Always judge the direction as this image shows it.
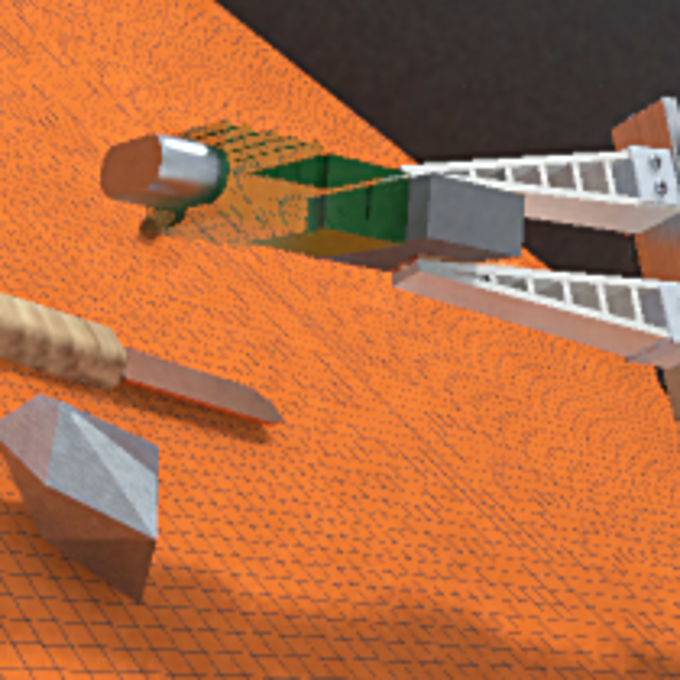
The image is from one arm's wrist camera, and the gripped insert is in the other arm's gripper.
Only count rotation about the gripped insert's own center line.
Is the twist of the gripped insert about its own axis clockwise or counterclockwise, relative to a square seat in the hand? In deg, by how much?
clockwise, 17°

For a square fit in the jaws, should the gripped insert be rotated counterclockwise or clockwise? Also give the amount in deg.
counterclockwise, 17°
